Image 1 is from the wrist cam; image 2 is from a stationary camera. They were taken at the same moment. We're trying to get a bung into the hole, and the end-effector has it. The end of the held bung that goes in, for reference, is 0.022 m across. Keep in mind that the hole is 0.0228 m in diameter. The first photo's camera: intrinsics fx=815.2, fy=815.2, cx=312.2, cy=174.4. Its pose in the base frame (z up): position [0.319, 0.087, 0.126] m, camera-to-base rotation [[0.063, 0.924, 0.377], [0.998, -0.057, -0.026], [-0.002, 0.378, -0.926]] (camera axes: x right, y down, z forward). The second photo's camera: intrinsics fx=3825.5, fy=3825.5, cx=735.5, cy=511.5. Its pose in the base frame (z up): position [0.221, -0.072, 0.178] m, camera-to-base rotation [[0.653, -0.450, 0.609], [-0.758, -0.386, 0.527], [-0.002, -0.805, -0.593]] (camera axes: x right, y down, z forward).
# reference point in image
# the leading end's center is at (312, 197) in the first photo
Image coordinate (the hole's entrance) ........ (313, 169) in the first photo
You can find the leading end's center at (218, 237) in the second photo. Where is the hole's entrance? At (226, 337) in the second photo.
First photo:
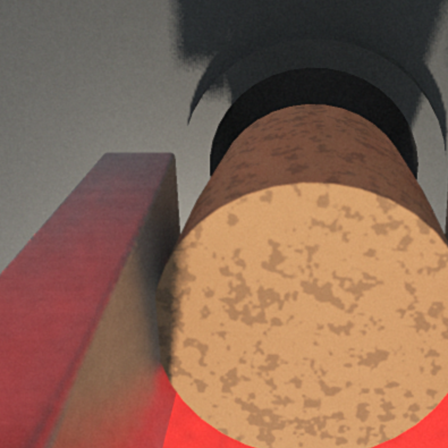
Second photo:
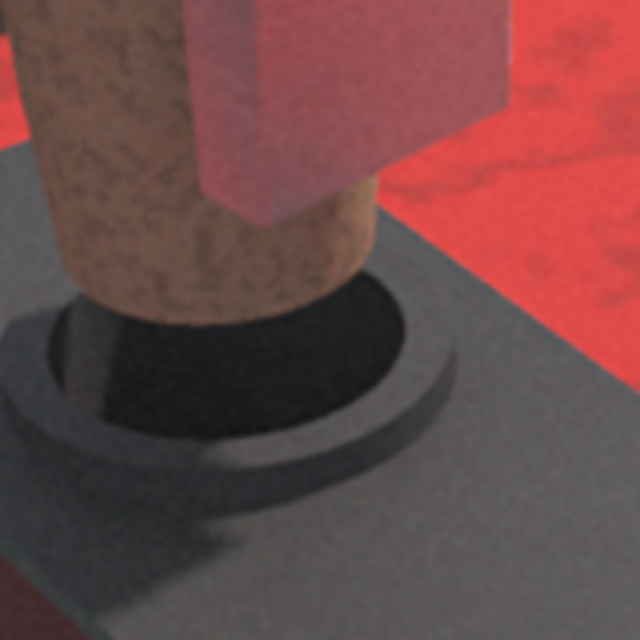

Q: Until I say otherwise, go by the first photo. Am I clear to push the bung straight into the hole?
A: Yes. It's lined up and straight, so push it straight in.
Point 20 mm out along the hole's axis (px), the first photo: (313, 255)
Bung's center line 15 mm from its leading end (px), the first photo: (312, 269)
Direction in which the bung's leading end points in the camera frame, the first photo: [0.00, -0.38, 0.93]
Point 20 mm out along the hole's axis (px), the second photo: (199, 61)
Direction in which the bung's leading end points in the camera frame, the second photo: [0.01, 0.81, 0.59]
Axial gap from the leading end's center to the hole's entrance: 7.5 mm
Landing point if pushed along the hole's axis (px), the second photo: (228, 338)
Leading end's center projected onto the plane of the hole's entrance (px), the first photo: (312, 169)
